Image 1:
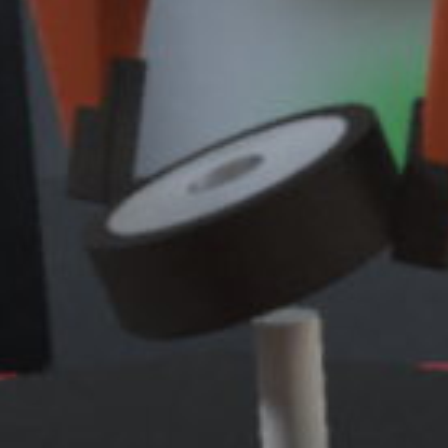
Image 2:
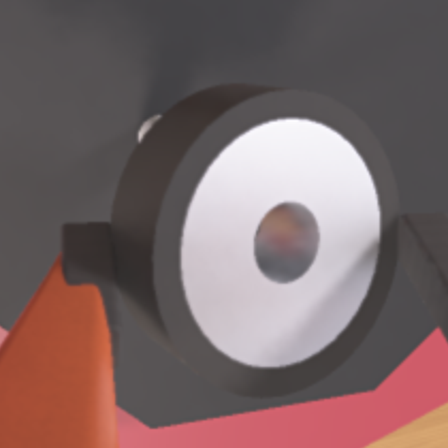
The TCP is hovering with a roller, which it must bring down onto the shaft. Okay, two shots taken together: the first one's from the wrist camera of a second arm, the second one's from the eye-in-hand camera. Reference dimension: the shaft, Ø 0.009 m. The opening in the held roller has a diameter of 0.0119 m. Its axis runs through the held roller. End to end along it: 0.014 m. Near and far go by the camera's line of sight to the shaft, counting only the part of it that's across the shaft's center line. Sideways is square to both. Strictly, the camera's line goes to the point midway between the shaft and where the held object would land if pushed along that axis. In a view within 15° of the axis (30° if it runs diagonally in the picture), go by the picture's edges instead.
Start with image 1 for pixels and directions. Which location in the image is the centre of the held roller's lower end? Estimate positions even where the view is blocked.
(266, 264)
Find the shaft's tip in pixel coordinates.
(286, 316)
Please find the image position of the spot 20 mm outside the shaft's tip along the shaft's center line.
(277, 175)
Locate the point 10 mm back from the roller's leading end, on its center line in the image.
(237, 200)
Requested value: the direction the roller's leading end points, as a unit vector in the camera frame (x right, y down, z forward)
[0.41, 0.89, 0.21]
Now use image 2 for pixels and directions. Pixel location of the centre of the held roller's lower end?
(231, 219)
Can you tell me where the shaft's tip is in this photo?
(202, 201)
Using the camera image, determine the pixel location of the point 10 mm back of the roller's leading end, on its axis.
(269, 235)
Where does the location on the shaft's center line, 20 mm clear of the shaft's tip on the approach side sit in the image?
(245, 267)
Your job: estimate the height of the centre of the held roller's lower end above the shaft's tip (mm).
7 mm
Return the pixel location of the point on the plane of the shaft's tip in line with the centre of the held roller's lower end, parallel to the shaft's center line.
(216, 198)
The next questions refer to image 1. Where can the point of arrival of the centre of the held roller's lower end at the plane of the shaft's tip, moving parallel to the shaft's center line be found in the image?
(269, 315)
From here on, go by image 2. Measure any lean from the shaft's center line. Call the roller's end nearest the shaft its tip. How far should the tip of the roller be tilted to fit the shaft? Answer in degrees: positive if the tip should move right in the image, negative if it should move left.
+20°
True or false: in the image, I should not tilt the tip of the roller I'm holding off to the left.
True
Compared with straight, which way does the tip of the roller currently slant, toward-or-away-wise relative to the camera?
Away from the camera
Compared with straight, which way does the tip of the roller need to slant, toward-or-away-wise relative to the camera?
Toward the camera
